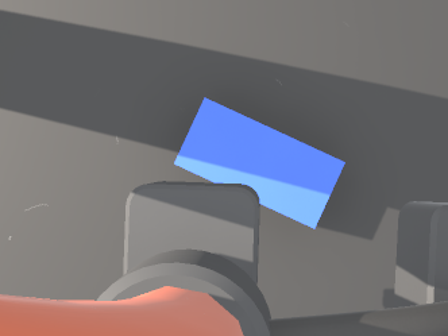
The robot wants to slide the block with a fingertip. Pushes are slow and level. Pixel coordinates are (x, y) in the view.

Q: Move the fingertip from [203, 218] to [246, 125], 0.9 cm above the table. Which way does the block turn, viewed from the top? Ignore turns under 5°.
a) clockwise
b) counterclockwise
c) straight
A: a
